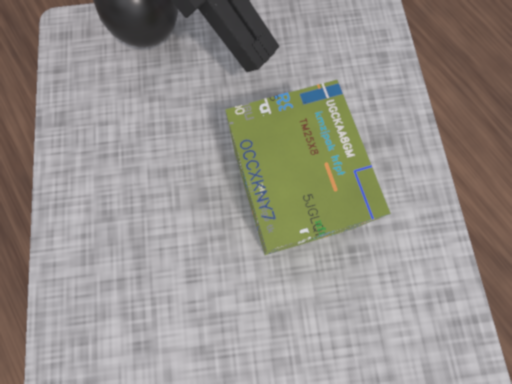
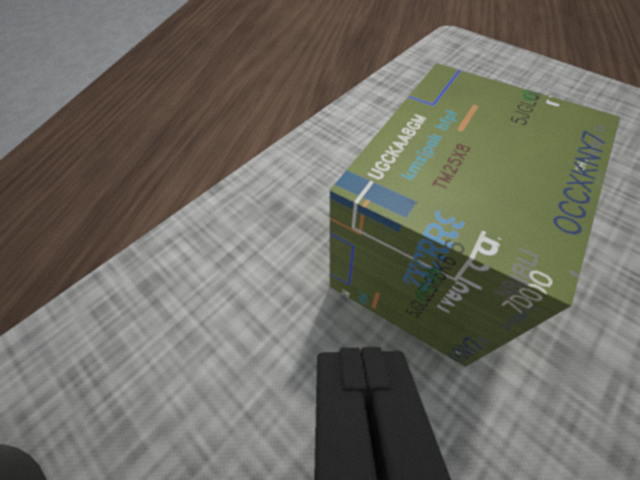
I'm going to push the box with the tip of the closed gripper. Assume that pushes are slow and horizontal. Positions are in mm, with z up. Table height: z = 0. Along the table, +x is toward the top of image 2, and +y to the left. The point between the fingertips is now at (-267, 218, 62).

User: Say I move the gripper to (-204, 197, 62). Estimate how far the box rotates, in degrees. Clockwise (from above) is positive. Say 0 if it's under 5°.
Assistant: 10

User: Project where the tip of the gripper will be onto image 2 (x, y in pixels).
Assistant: (397, 218)

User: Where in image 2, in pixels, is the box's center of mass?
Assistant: (450, 215)

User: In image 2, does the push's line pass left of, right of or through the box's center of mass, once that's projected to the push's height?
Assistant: Left of it

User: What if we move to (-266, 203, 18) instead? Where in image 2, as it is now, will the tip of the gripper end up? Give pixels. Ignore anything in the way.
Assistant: (386, 394)

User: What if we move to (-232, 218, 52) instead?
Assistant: (352, 289)
